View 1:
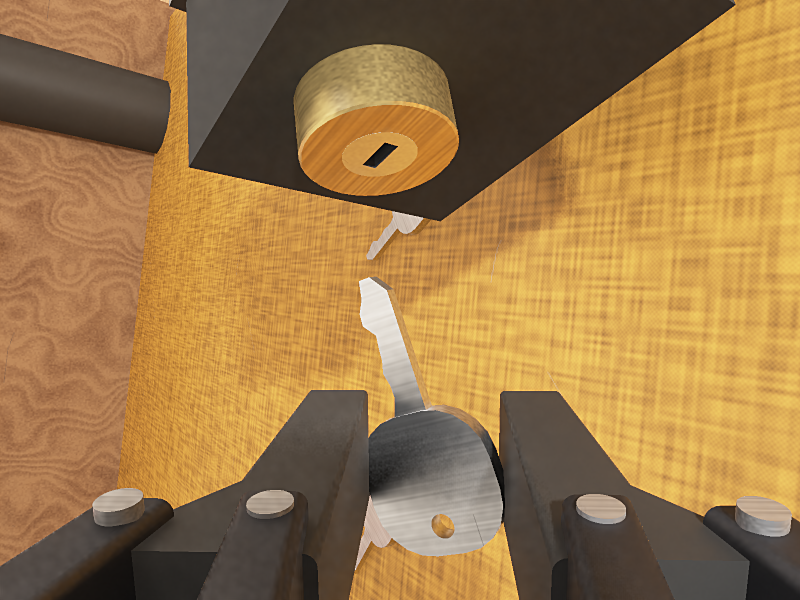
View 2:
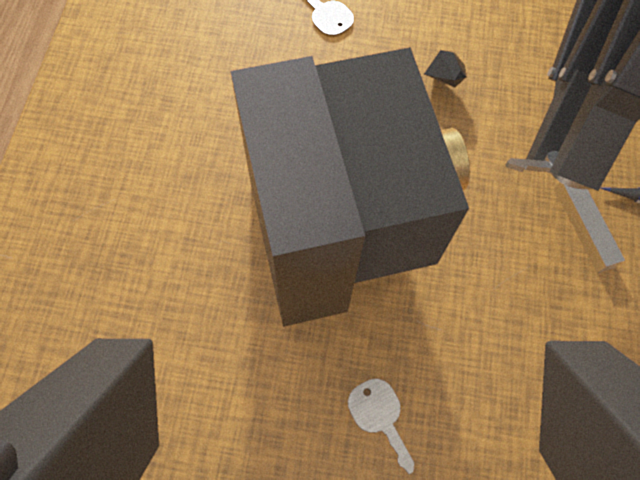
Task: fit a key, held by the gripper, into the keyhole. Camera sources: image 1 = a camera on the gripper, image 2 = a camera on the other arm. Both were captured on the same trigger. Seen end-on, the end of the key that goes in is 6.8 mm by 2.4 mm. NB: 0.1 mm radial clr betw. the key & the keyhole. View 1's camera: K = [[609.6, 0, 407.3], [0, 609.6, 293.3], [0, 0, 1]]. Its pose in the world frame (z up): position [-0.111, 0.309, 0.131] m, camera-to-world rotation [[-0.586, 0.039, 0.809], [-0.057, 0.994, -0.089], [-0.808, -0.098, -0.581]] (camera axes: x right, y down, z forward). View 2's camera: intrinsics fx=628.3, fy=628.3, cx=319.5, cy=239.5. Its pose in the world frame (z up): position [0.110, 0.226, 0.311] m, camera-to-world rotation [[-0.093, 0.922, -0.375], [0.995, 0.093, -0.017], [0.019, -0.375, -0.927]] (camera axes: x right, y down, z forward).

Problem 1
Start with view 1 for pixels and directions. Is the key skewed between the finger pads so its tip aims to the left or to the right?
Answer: Left
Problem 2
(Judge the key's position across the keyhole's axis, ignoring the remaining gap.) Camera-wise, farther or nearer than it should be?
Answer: Farther
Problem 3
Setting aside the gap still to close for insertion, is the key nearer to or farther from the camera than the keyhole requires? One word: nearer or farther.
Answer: farther
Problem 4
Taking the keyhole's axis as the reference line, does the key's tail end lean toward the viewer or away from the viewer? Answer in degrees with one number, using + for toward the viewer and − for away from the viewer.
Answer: -16.9
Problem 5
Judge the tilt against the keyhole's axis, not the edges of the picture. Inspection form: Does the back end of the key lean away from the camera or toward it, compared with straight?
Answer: The back end leans 16.9° away from the camera.
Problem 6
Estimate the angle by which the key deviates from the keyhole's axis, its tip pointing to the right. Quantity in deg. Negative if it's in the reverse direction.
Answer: -10.5
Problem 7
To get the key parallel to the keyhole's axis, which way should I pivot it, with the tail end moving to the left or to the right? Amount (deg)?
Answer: 10.5° left
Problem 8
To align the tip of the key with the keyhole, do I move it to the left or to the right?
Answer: Right
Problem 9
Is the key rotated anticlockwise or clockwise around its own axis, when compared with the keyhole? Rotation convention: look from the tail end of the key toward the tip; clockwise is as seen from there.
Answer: Clockwise
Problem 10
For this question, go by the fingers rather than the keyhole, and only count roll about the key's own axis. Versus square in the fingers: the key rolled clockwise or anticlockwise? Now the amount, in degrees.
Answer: 25.4° anticlockwise
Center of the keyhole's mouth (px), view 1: (379, 155)
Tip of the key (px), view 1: (367, 278)
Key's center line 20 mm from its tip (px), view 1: (405, 395)
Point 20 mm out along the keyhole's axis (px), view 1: (395, 264)
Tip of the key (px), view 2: (507, 164)
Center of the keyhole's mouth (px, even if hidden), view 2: (457, 159)
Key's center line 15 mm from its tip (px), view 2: (536, 166)
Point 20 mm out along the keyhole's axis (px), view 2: (502, 150)
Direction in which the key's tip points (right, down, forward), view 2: [-0.94, -0.03, -0.35]
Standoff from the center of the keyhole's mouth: 19 mm
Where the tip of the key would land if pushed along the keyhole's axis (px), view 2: (463, 173)
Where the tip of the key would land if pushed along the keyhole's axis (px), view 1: (354, 176)
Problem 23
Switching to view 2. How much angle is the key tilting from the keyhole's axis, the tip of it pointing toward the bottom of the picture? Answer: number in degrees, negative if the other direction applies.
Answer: -14.3
